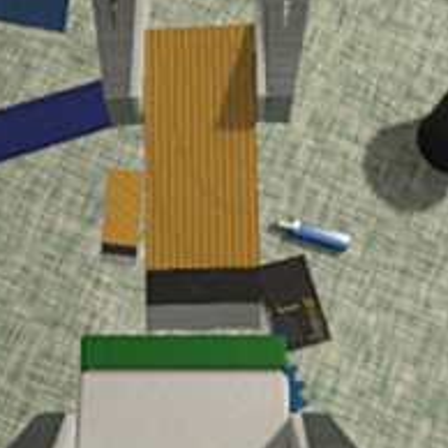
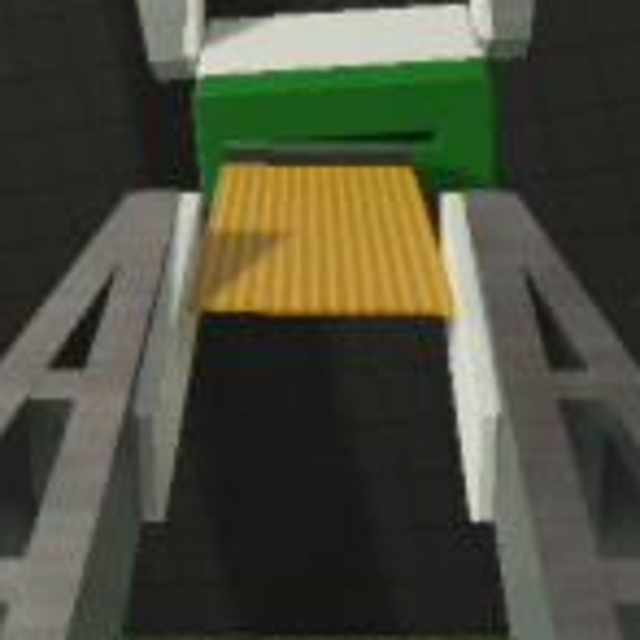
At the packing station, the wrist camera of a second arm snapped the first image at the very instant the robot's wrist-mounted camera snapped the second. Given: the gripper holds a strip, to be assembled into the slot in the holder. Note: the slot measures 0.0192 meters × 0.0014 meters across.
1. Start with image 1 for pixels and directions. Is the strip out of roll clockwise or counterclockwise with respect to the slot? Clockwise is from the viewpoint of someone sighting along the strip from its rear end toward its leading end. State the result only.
clockwise
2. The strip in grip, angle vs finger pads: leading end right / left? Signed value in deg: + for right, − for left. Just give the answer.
1
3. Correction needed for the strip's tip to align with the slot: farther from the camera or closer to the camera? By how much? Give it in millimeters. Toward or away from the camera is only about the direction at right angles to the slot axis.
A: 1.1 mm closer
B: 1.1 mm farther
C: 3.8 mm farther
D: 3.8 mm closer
B
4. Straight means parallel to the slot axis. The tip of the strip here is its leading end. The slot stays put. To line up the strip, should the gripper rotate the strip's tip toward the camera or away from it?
Rotate the tip 12° toward the camera.
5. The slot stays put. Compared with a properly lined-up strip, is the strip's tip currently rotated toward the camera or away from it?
The tip is rotated 12° away from the camera.
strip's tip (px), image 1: [203, 329]
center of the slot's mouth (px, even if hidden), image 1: [183, 346]
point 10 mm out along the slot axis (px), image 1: [184, 287]
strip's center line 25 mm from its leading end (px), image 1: [201, 177]
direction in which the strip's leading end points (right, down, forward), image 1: [0.01, 0.99, -0.14]
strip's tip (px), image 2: [316, 145]
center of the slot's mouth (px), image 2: [346, 144]
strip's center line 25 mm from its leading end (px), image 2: [318, 209]
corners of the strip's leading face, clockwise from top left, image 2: [227, 140], [405, 143], [405, 151], [226, 148]
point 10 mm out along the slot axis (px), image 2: [349, 186]
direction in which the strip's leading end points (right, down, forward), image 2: [-0.03, -0.10, 0.99]
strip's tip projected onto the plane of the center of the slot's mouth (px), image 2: [316, 136]
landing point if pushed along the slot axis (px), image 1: [203, 344]
